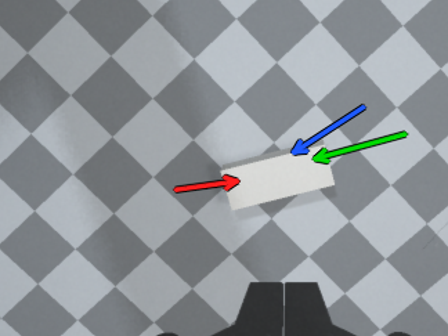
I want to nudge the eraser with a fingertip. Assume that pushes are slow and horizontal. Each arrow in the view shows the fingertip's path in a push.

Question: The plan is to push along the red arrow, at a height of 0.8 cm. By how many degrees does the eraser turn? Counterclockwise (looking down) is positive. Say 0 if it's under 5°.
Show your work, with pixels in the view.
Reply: The push goes from (176, 189) to (236, 181).
In the view, it goes mostly right.
The center of mass is at (277, 174).
The push's line passes through the center of mass.
Pushing right, through the center of mass, slides it with almost no turn.
Answer: 0
